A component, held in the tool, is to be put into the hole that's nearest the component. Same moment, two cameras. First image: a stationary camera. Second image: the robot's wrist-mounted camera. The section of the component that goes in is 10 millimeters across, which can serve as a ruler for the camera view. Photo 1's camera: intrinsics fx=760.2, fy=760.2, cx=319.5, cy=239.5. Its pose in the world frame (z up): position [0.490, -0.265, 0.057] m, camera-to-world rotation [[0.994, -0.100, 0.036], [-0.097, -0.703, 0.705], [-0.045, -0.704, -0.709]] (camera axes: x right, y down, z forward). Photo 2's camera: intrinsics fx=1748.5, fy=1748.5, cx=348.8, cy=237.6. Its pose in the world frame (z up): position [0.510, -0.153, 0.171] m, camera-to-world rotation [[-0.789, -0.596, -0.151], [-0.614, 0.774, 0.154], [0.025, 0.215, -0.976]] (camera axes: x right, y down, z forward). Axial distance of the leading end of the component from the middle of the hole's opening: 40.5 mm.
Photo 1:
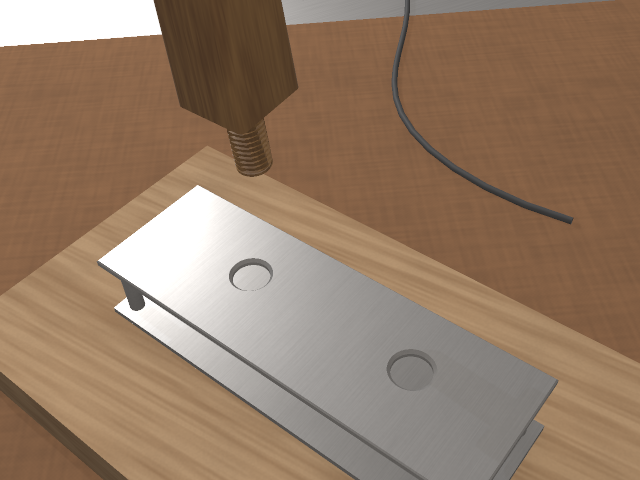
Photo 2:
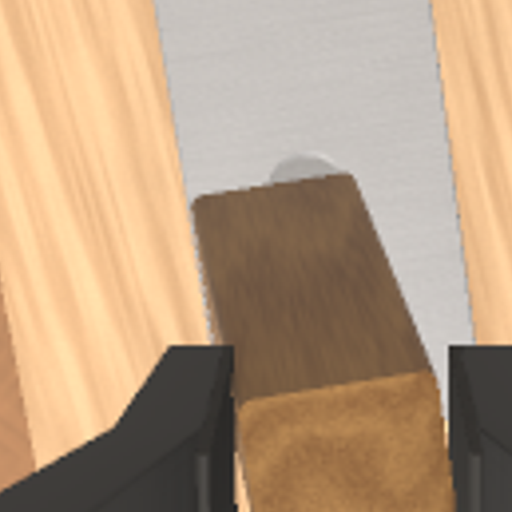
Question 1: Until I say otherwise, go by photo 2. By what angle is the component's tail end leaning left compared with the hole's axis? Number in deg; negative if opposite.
-5

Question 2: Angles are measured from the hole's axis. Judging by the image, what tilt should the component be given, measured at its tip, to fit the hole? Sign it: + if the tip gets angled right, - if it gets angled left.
5°

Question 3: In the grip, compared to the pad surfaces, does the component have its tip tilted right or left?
left

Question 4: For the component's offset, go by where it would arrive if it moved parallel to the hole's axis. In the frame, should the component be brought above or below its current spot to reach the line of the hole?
Below

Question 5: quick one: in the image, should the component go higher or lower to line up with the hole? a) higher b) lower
b
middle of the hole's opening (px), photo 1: x=251, y=274
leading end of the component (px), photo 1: x=254, y=164
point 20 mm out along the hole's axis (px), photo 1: x=243, y=226
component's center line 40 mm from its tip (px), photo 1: x=225, y=32
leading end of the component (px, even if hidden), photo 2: x=273, y=228
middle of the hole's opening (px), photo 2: x=308, y=191
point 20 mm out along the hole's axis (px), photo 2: x=308, y=215
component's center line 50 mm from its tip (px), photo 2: x=301, y=319
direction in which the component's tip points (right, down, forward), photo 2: [-0.10, -0.21, 0.97]
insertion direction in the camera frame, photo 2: [-0.03, -0.21, 0.98]
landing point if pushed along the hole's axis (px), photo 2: x=277, y=176
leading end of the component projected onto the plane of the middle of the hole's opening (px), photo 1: x=268, y=269
